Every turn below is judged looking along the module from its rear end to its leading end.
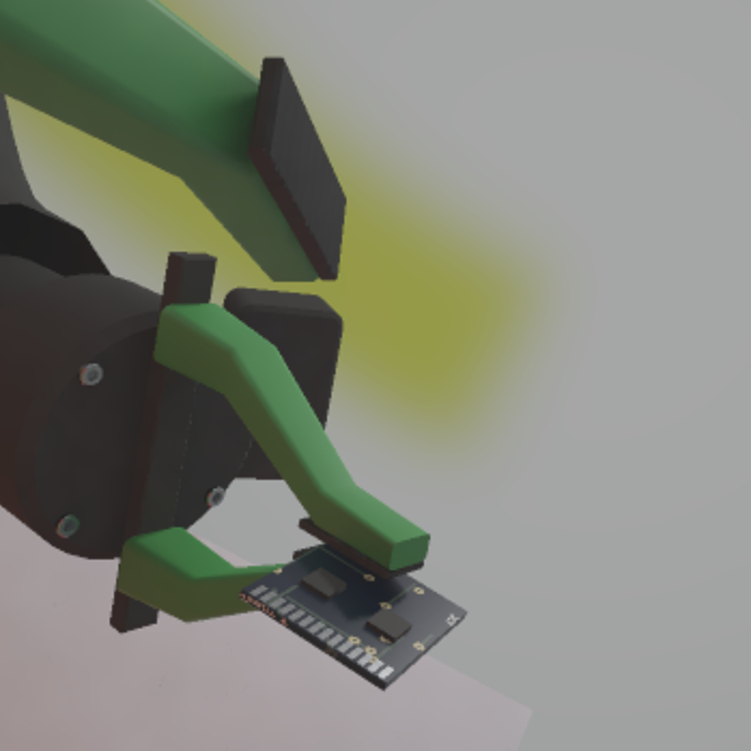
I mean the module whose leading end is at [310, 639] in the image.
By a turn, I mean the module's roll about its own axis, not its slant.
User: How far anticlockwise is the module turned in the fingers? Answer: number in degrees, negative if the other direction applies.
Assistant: 11.9
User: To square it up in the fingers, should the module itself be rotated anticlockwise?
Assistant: No
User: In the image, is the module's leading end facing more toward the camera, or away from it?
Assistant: Toward
